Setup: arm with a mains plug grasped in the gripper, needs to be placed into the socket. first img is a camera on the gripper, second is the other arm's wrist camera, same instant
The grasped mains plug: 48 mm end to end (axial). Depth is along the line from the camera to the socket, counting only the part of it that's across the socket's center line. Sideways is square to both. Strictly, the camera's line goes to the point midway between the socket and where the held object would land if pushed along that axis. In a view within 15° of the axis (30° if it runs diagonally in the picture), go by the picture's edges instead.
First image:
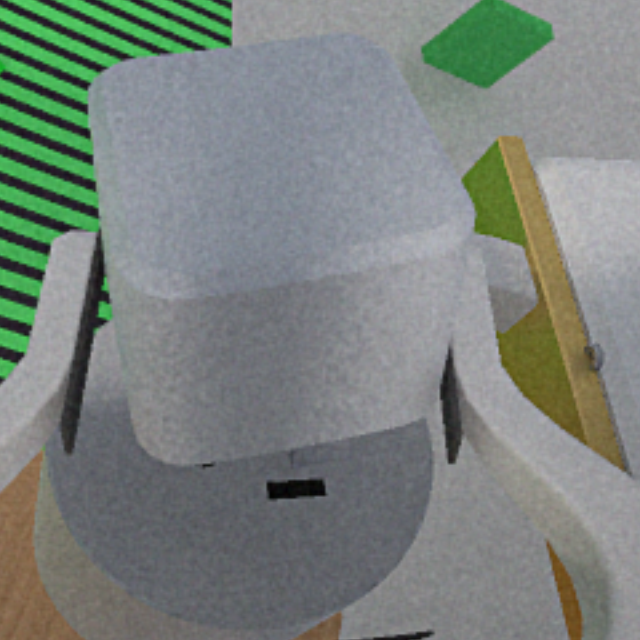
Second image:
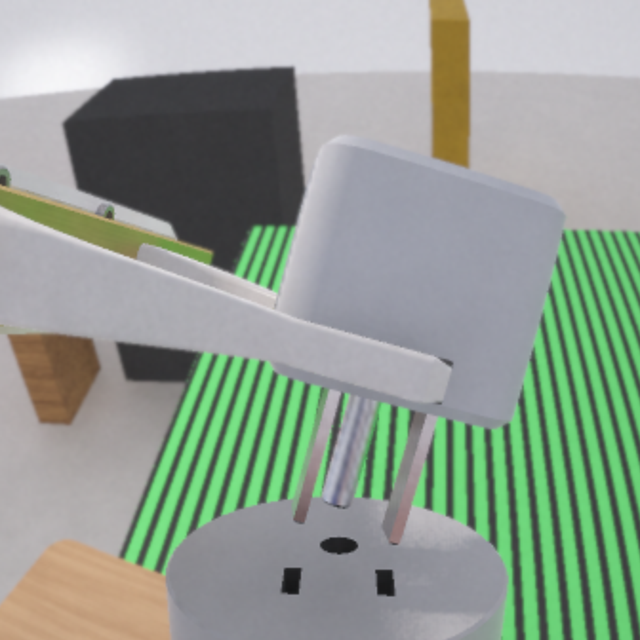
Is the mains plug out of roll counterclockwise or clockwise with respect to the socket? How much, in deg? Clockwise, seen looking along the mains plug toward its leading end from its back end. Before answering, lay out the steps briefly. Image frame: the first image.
Across its leading end, its midline runs from [192, 437] to [329, 413]
Matched to the socket, that would run from [191, 432] to [330, 417]
So it's rolled about 5° counterclockwise
=> 5 degrees counterclockwise
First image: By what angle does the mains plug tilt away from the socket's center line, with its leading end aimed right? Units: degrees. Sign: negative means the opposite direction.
+16
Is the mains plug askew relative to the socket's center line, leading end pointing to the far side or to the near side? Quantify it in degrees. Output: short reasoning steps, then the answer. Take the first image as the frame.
Leading end at [261, 425]
30 mm back along its center line: [266, 266]
If it were straight, that would be at [324, 325]
The difference has a component of 29.3 px to the far side
At about 8.78 px/mm, that's 29.3 / 8.78 = 3.3 mm
Its back end leans asin(3.3 / 30) = 6° that way, so its leading end points to the near side
=> 6 degrees to the near side
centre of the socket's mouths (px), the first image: [249, 445]
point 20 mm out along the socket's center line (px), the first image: [284, 390]
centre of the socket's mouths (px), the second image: [338, 564]
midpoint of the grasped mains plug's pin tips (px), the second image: [339, 515]
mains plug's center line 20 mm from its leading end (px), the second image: [379, 377]
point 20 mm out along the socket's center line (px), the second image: [341, 431]
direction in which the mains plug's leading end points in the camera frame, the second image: [-0.26, 0.96, 0.06]
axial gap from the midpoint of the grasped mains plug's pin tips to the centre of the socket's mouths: 7.6 mm
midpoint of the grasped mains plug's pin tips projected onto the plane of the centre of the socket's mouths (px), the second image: [338, 563]
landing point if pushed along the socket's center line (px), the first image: [248, 444]
